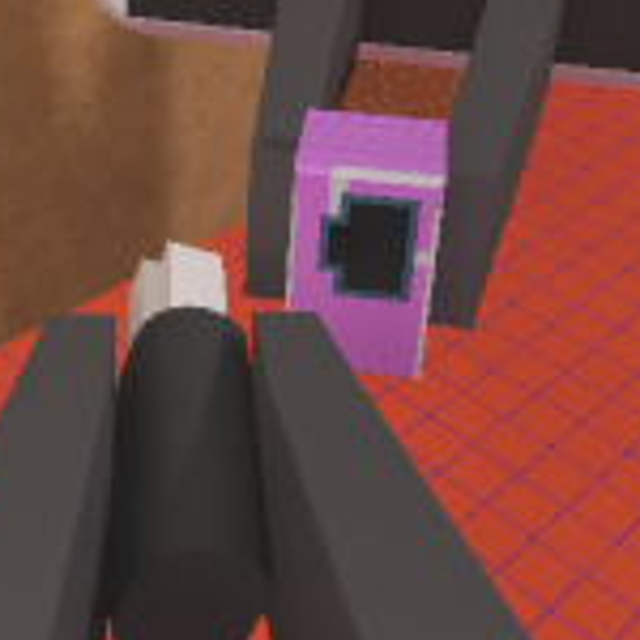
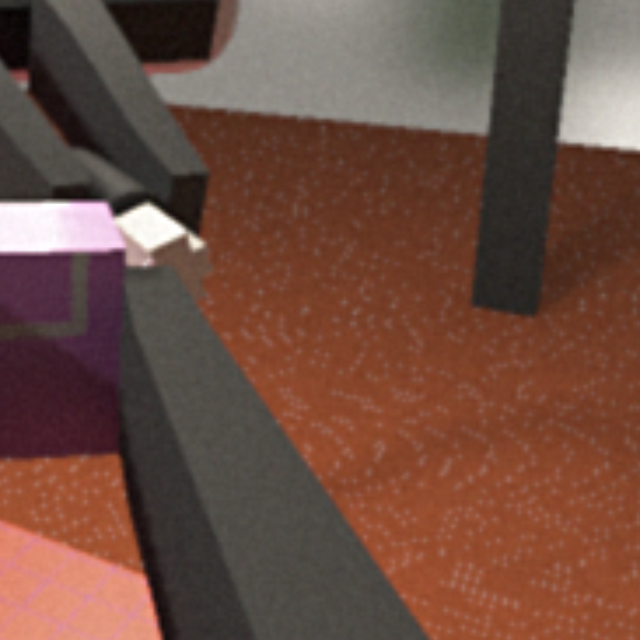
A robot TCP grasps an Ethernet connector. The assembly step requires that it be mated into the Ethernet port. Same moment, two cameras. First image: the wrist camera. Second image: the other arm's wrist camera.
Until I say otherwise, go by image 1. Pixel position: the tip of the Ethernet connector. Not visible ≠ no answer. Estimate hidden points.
[179, 285]
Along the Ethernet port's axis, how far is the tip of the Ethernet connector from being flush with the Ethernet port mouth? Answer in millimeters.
6.3 mm
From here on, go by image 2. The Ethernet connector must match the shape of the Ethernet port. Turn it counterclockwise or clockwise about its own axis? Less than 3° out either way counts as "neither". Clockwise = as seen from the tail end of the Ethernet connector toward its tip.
counterclockwise
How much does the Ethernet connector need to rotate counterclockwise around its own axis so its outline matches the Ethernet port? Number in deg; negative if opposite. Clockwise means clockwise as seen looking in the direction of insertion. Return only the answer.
19
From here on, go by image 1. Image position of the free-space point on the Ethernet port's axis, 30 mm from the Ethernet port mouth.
[361, 402]
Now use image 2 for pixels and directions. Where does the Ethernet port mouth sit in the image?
[28, 268]
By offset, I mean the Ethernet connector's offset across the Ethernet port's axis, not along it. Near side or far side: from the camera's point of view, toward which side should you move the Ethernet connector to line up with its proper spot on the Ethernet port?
Near side
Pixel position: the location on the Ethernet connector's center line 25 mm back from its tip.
[117, 224]
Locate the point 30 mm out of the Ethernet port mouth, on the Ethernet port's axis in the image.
[15, 196]
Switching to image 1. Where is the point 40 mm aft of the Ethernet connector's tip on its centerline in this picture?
[187, 542]
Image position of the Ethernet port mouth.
[375, 248]
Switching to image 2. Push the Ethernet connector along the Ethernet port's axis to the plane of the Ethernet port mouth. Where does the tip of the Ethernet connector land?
[188, 292]
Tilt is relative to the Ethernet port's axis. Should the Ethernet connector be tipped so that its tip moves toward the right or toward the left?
Its tip should move toward the left.
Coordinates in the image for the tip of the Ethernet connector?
[178, 274]
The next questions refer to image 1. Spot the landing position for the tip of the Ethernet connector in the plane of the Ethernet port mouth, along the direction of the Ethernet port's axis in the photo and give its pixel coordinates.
[189, 258]
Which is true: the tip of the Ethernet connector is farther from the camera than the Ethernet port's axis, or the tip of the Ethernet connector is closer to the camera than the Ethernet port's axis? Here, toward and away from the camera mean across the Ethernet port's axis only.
farther
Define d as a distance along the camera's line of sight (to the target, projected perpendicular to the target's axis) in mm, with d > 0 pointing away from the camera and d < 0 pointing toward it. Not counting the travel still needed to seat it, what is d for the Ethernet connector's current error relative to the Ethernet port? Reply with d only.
7.5
